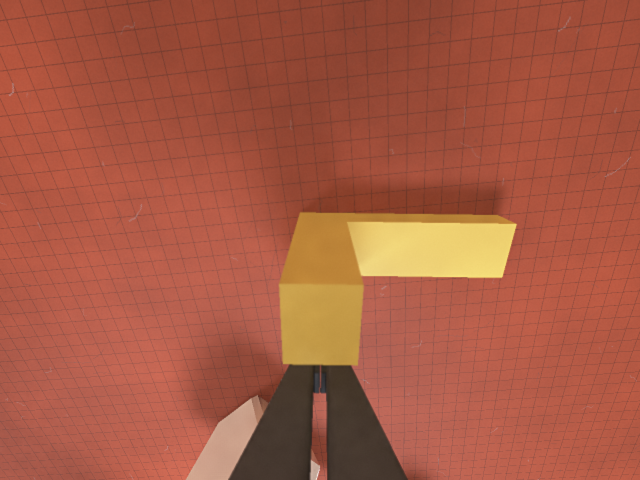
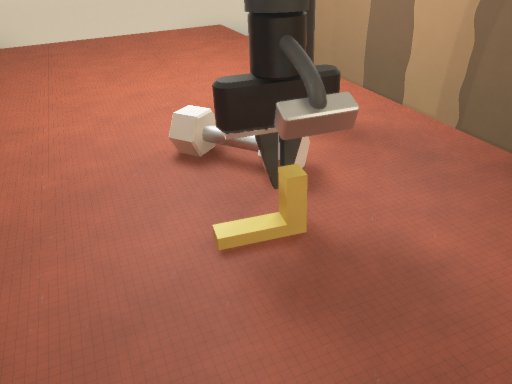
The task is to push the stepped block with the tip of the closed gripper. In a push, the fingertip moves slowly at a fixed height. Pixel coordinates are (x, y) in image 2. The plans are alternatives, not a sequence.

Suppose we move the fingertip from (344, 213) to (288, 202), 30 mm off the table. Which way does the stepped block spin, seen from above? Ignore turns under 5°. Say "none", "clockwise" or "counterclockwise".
counterclockwise

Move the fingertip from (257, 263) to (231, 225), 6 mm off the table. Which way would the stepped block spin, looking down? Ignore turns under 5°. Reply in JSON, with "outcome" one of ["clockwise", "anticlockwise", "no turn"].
{"outcome": "clockwise"}

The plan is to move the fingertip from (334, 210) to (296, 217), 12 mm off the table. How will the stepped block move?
It slides along with almost no turn.

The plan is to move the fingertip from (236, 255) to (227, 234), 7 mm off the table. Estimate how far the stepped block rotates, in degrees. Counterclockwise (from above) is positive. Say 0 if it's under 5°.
-19

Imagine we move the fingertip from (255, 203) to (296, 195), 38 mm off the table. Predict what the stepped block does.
It slides along with almost no turn.

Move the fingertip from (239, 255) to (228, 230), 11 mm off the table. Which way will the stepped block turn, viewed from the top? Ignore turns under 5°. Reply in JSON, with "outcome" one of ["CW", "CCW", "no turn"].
{"outcome": "CW"}
